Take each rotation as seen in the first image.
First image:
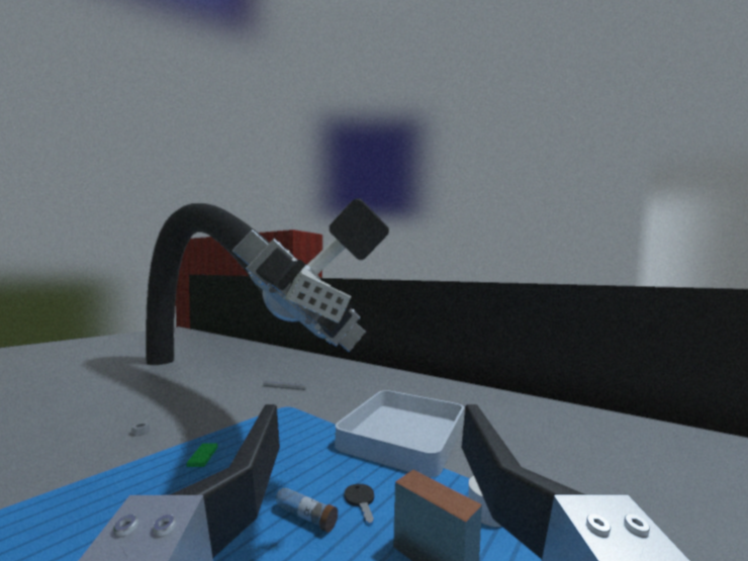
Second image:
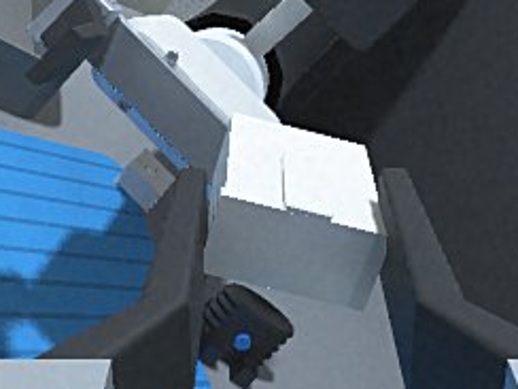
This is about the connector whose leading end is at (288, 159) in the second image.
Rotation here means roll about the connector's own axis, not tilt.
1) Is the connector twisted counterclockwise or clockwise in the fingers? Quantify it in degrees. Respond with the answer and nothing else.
counterclockwise, 16 deg
